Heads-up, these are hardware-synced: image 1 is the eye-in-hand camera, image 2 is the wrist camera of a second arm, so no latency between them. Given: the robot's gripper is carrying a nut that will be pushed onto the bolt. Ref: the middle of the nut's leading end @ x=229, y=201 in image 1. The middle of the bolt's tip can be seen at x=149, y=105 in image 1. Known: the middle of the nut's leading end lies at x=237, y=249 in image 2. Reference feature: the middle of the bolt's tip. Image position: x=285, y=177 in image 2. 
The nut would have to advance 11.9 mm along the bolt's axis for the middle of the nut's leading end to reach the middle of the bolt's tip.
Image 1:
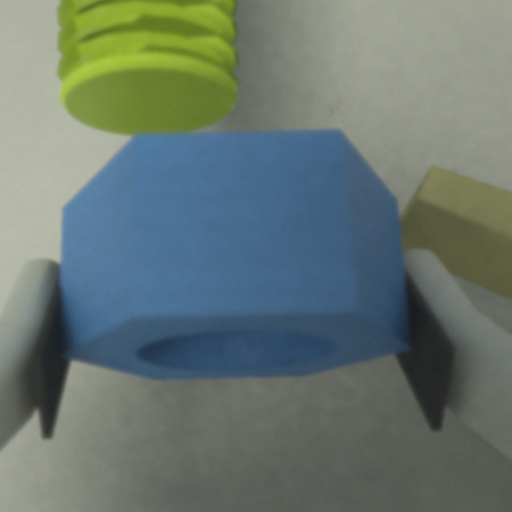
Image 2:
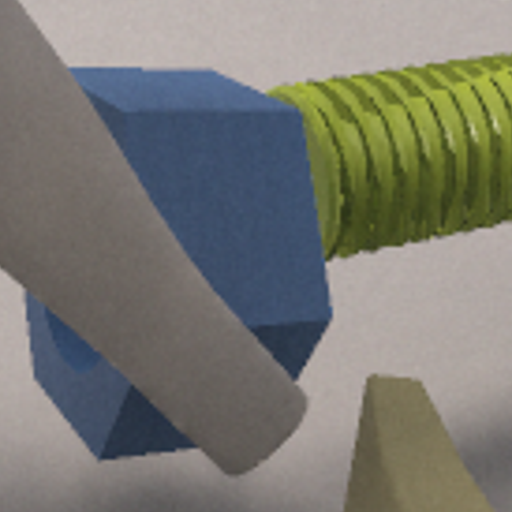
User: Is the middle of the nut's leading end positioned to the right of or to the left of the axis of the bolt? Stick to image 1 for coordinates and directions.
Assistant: Right

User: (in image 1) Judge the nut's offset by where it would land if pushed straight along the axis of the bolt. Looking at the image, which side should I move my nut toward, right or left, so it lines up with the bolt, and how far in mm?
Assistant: Left, 10.1 mm

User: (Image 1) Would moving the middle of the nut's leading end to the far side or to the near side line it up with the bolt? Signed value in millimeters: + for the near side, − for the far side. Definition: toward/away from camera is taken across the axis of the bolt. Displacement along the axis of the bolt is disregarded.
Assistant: 4.1

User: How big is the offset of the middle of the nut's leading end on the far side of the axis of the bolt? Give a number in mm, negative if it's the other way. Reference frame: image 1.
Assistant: 4.1

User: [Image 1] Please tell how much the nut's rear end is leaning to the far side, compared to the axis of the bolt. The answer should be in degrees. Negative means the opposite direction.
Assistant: -7

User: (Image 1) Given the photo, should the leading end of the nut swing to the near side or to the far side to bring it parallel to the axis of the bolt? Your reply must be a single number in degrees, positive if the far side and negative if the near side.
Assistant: -7
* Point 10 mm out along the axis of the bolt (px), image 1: x=150, y=180
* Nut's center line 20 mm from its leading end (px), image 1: x=235, y=349
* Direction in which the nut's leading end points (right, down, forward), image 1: [-0.02, -0.96, 0.27]
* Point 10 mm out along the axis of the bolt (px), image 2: x=214, y=189
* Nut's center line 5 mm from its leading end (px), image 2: x=199, y=252
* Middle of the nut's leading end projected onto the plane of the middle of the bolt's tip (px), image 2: x=326, y=232
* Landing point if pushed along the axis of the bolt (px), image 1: x=226, y=116

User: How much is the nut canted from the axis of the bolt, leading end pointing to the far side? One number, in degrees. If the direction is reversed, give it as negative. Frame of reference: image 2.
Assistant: 3

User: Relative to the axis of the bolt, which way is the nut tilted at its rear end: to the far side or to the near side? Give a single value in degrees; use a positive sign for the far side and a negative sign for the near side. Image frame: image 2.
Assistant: -3
